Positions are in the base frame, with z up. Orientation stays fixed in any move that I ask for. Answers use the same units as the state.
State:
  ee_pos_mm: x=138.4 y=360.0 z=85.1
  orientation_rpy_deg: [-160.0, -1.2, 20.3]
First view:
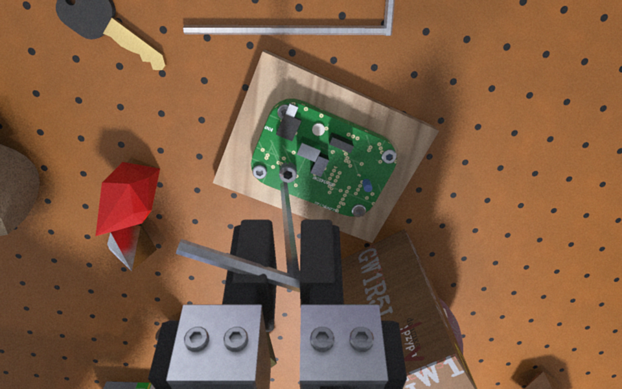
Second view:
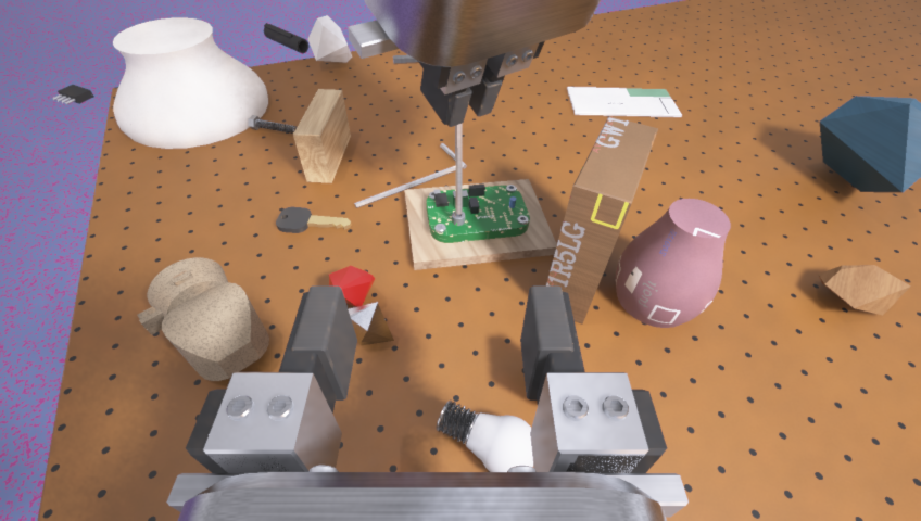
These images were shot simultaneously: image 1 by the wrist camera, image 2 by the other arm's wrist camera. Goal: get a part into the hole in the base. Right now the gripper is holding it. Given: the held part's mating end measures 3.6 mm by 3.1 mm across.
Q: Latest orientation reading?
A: [-160.0, -1.2, 20.3]
